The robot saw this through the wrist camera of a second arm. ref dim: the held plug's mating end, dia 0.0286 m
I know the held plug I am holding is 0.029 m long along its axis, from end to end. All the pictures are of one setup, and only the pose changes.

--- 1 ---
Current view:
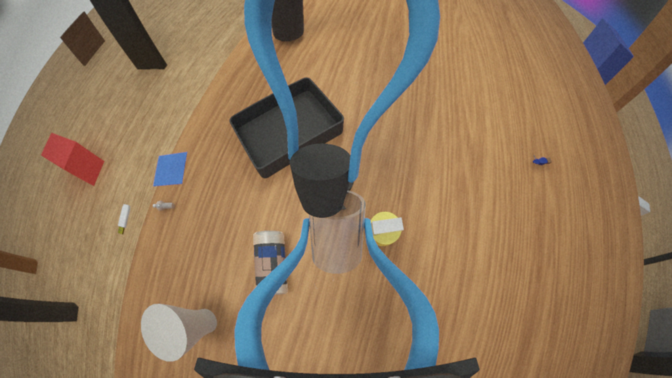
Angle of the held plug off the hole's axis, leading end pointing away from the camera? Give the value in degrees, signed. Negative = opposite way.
14
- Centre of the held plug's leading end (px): [322, 202]
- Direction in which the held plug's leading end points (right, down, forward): [-0.01, 0.73, 0.68]

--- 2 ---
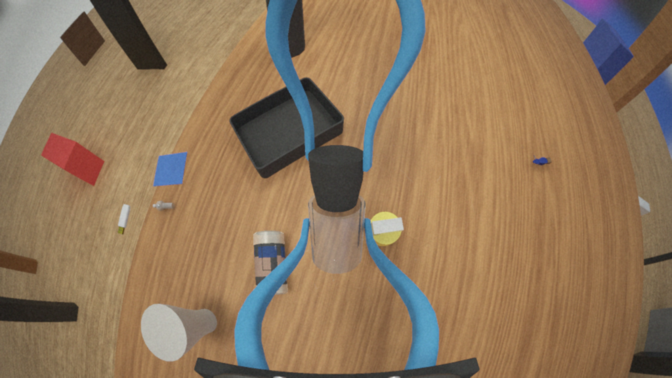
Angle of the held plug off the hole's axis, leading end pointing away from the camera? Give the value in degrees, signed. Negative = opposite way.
0
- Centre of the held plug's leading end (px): [336, 201]
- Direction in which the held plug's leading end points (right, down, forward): [0.00, 0.88, 0.48]

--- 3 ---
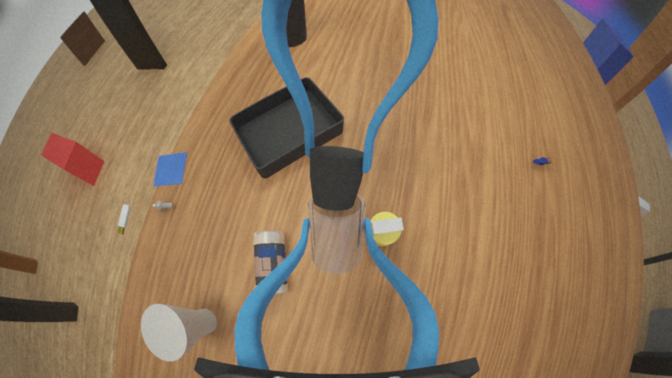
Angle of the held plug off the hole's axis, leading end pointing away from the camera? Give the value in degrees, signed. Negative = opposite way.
-8
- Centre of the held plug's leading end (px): [333, 201]
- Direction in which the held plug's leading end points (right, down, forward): [-0.09, 0.93, 0.35]

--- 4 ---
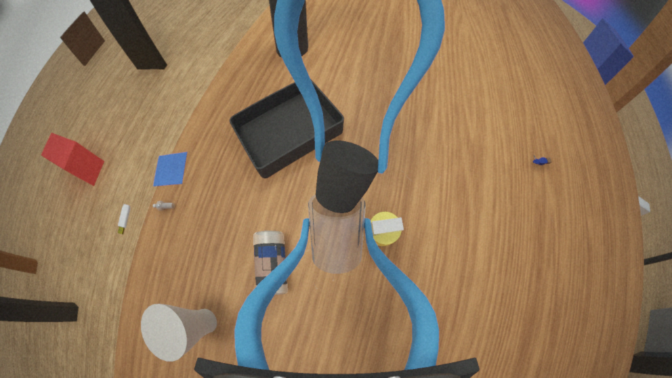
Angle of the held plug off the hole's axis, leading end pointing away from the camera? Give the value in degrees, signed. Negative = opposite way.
8
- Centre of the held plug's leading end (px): [335, 198]
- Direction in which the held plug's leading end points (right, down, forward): [-0.30, 0.76, 0.57]

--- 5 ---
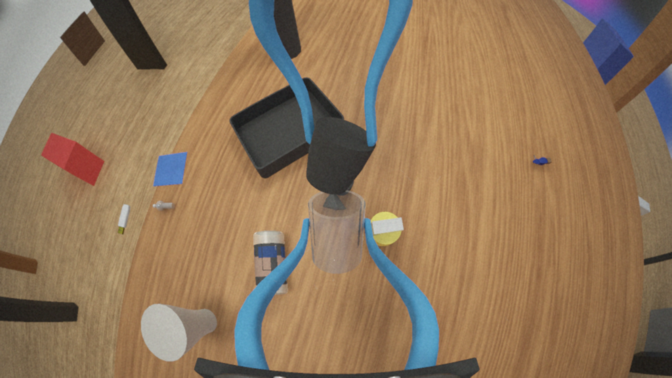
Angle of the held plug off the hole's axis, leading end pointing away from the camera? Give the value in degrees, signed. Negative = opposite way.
11
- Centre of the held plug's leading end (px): [327, 179]
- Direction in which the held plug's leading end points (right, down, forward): [-0.33, 0.74, 0.59]

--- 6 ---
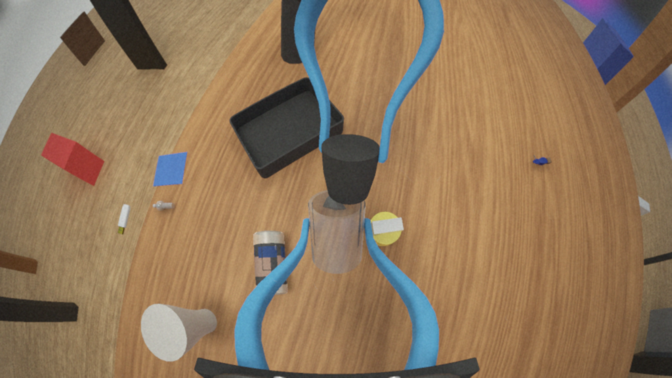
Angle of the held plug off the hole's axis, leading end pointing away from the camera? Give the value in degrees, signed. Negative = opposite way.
9
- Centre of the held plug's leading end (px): [348, 191]
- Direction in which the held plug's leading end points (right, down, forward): [-0.02, 0.80, 0.60]

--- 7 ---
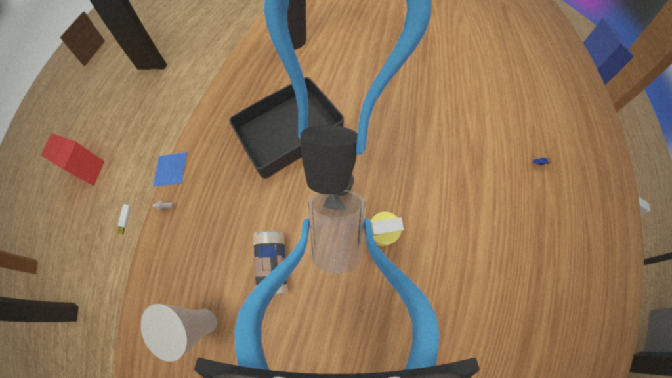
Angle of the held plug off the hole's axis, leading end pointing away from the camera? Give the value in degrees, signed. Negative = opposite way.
5
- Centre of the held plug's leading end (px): [327, 182]
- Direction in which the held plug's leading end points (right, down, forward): [-0.06, 0.84, 0.55]

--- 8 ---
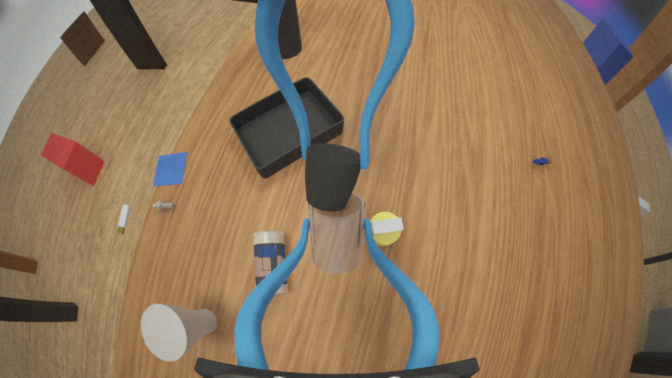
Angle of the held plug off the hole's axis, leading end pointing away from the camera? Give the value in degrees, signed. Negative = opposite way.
0
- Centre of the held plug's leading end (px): [326, 200]
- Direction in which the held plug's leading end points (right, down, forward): [-0.18, 0.87, 0.46]
